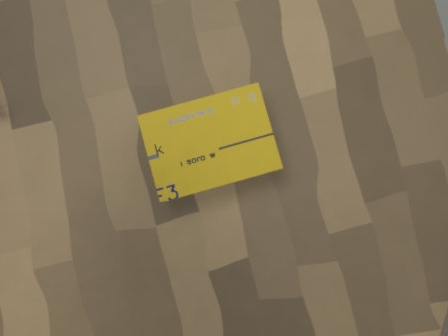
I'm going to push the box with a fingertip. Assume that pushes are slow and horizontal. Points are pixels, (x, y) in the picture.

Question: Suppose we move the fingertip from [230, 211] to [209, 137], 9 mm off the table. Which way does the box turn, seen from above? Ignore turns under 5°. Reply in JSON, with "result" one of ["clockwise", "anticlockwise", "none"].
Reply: {"result": "none"}
